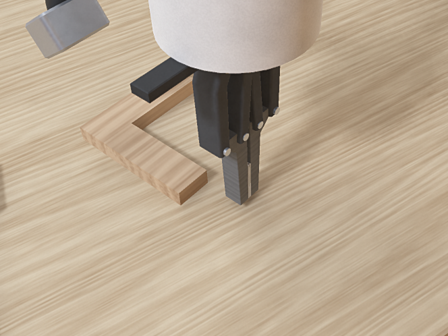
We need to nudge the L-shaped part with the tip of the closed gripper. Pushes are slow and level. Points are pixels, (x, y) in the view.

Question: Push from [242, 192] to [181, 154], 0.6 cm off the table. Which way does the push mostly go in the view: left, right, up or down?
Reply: left

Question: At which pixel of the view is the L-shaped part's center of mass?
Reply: [146, 131]

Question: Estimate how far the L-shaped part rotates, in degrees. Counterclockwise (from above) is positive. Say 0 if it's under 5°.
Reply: 0
